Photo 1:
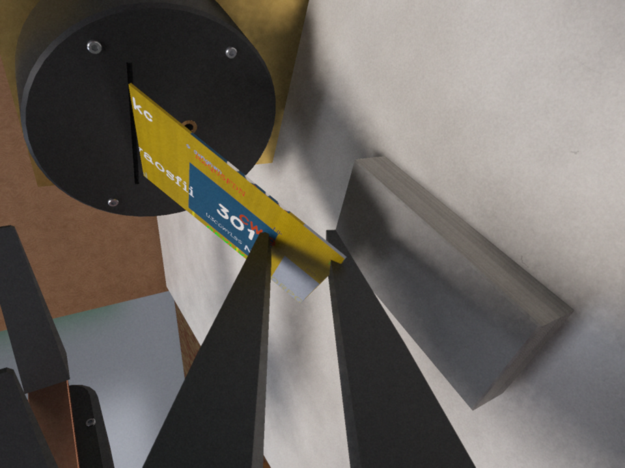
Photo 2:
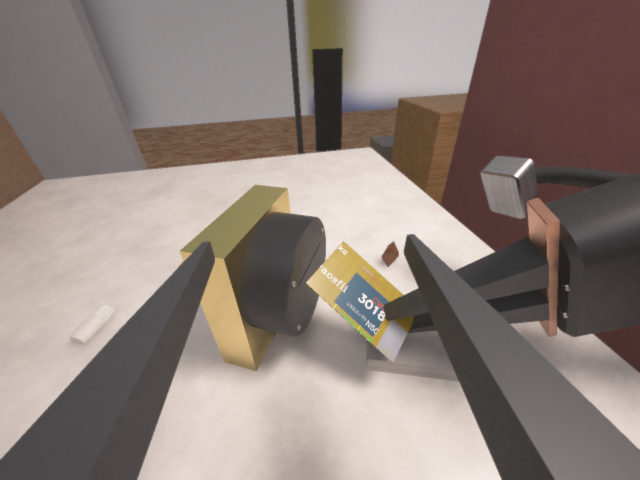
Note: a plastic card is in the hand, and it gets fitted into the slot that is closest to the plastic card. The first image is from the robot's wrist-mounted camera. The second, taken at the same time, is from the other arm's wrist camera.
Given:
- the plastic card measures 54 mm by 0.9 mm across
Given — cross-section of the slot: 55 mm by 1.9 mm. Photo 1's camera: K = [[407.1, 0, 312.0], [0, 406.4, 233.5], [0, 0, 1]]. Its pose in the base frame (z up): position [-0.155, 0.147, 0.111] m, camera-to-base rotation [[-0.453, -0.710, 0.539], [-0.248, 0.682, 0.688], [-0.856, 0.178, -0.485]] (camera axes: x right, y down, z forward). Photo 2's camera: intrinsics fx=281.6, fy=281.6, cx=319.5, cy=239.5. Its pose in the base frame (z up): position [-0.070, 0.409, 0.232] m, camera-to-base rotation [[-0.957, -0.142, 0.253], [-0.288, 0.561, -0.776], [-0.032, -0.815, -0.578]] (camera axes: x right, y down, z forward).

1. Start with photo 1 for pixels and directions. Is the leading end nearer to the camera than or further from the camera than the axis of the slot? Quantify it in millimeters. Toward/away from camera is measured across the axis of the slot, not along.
nearer, 5.3 mm

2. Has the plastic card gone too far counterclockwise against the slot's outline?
Yes

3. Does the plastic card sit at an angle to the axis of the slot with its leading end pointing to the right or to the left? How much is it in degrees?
left, 28°

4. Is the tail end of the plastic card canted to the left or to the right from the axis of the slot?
right

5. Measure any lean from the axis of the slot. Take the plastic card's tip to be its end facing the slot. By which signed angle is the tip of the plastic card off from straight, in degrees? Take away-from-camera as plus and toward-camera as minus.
-22°
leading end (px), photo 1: (137,136)
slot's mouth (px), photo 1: (133,130)
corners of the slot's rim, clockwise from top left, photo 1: (126,63), (132,64), (139,183), (134,183)
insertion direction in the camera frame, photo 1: [-0.45, -0.71, 0.54]
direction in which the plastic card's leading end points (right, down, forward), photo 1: [-0.78, -0.63, 0.04]
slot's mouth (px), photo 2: (310,262)
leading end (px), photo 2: (325,260)
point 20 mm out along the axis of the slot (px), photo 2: (334,267)
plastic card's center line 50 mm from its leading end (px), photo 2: (372,302)
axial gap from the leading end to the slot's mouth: 11.5 mm
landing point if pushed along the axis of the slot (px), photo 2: (312,258)
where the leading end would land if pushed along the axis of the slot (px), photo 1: (131,118)

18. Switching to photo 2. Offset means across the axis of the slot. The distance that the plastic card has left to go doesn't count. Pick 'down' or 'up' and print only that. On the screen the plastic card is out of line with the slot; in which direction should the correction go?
down

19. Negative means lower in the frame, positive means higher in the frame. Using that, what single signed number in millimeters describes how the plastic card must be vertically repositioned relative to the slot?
-3.9 mm

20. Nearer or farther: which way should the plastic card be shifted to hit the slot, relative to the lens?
Nearer

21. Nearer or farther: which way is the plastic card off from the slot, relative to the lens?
Farther

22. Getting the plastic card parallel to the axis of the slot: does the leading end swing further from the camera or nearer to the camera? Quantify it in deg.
further, 13°
